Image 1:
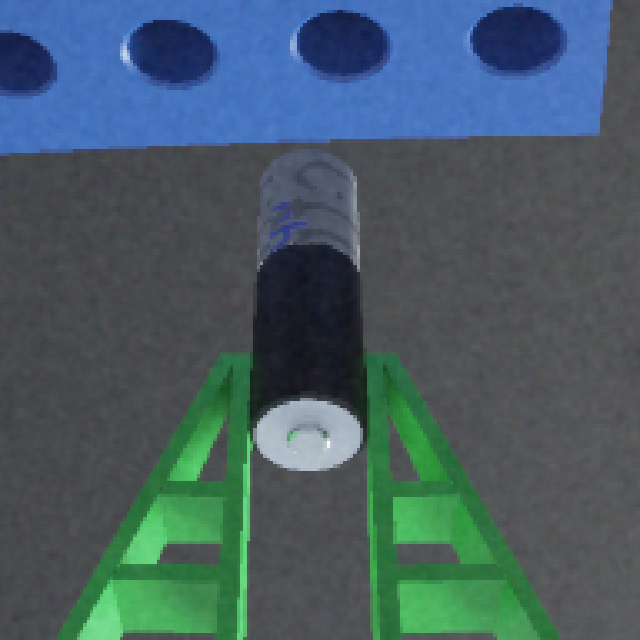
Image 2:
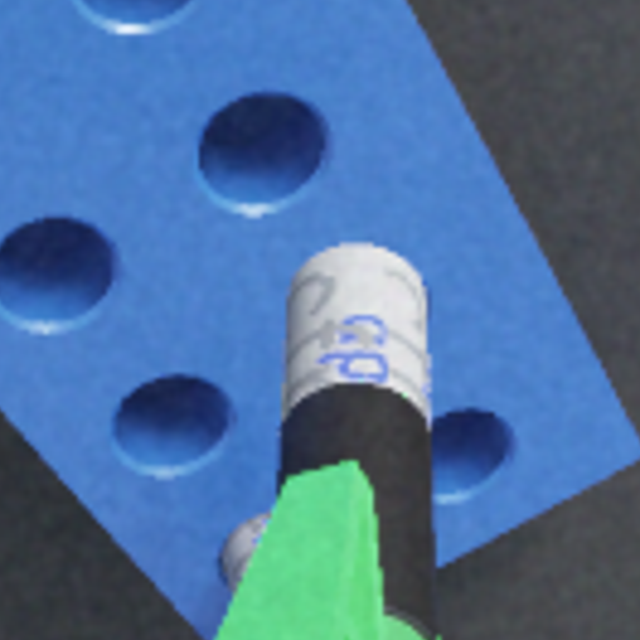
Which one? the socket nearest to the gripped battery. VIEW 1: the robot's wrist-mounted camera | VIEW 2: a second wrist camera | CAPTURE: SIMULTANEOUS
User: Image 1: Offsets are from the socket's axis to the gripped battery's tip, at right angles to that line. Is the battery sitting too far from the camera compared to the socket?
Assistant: Yes
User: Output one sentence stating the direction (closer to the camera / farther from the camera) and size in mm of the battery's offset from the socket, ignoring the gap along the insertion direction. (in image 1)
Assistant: The battery is 3.3 mm farther from the camera.
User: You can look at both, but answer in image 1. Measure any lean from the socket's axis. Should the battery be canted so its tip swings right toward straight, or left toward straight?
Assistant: Right
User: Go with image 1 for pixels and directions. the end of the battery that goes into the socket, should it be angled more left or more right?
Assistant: right
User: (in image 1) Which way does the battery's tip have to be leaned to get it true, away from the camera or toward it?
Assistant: Toward
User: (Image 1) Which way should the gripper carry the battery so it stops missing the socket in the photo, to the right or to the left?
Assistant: It should carry it to the right.
